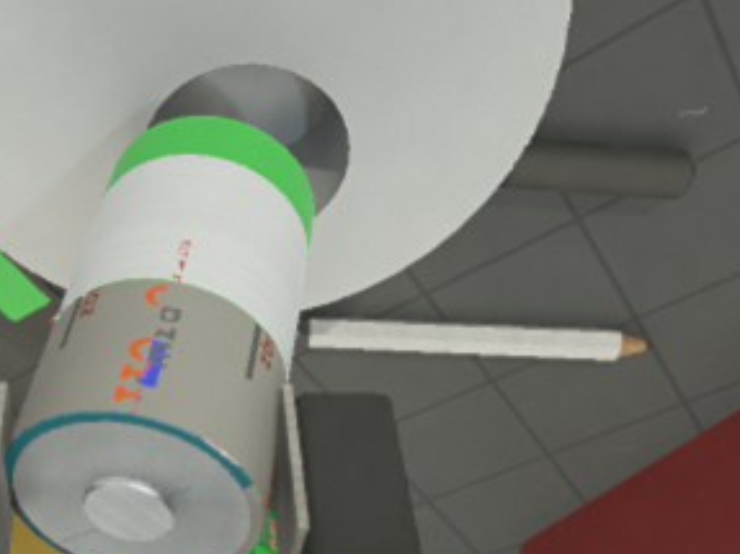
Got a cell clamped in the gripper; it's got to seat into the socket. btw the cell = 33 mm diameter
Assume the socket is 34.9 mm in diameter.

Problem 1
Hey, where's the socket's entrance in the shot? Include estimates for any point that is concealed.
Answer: [245, 159]
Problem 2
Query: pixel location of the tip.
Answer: [210, 207]
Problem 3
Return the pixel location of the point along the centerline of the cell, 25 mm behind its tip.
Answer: [182, 311]
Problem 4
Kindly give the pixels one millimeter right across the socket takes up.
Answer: 6.0
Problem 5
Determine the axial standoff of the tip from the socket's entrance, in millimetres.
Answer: 14.0
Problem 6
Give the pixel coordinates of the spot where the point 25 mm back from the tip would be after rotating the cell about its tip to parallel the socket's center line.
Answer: [209, 313]
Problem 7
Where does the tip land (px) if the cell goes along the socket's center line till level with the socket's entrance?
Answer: [211, 155]
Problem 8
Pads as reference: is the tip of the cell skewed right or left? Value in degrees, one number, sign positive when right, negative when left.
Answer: 11.4
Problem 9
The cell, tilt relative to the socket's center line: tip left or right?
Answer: right
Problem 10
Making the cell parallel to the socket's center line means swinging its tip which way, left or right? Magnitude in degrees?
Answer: 8.8° left
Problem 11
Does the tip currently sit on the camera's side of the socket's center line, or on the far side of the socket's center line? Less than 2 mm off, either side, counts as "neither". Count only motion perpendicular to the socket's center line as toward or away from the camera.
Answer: neither
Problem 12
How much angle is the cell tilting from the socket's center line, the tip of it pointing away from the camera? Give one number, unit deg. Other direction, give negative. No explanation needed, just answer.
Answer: 0.8
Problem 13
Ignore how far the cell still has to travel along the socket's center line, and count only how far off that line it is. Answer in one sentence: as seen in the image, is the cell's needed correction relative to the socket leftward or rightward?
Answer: Its needed correction is rightward.
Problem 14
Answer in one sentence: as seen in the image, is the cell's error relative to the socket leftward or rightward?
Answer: Its error is leftward.
